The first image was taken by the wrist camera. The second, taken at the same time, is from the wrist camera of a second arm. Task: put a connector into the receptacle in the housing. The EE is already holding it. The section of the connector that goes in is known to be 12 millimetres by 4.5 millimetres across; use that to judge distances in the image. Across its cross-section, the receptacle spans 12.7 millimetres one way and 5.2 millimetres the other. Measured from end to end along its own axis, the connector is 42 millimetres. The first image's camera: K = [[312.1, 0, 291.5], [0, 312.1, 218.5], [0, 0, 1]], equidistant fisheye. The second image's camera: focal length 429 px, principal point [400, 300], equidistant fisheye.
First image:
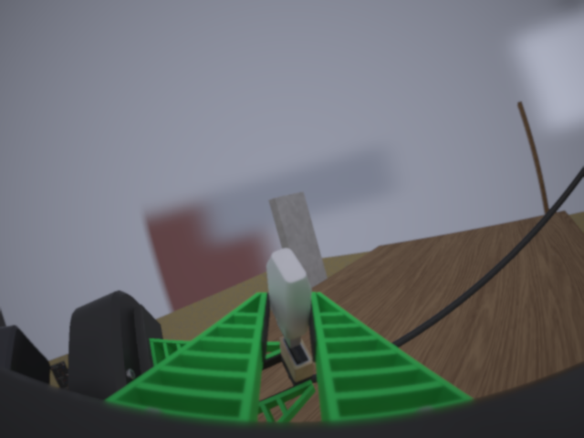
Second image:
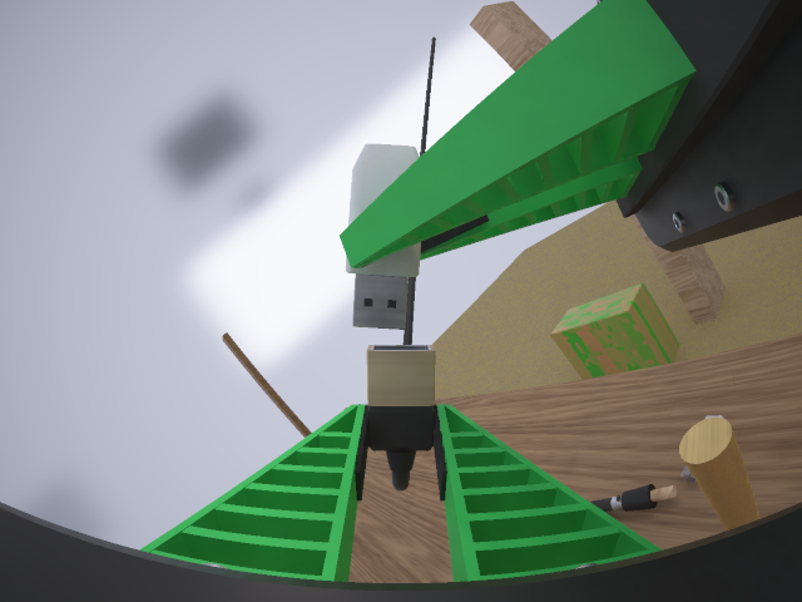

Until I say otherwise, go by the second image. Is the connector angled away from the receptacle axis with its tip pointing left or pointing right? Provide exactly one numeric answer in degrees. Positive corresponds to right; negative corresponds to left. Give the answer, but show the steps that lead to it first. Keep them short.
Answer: Tip at [378, 327]
30 mm back along its center line: [387, 196]
If it were straight, that would be at [378, 196]
The difference has a component of 8.4 px right
At about 4.36 px/mm, that's 8.4 / 4.36 = 1.9 mm
Its back end leans asin(1.9 / 30) = 4° that way, so its tip points left
Answer: -4

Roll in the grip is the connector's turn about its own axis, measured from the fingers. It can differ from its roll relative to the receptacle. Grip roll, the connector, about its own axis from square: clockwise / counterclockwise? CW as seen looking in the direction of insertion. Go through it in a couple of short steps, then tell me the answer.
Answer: Across its tip, its midline runs from [352, 325] to [404, 328]
Square in the fingers, that would run from [356, 324] to [402, 330]
So it's rolled about 25° counterclockwise
Answer: Counterclockwise

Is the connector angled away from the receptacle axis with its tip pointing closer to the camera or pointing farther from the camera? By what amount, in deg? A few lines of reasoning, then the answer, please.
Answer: If it were straight, the connector would be seen about 82° from end-on
It's seen about 82° from end-on
Its back end leans 82 - 82 = 0°
Answer: 0°

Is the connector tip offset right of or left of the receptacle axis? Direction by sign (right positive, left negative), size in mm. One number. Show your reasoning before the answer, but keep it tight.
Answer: Tip at [378, 327], receptacle at [401, 347]
Gap along the axis ≈ 5.0 mm
Pushed straight in, it lands at [379, 348]
Its miss has a component of 22.0 px left
Scale that way ≈ 4.29 px/mm
Offset = 22.0 / 4.29 = 5.1 mm
Answer: -5.1
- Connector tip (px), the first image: [288, 333]
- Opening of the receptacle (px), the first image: [296, 349]
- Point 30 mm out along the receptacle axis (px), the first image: [294, 305]
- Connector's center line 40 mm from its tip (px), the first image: [288, 268]
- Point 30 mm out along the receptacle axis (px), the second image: [401, 218]
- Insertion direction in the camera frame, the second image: [0.00, 1.00, 0.09]
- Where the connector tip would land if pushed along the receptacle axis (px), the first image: [289, 340]

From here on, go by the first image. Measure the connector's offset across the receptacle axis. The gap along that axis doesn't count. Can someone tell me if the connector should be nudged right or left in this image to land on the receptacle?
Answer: It should be nudged right.

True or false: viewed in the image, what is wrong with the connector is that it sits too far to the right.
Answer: False
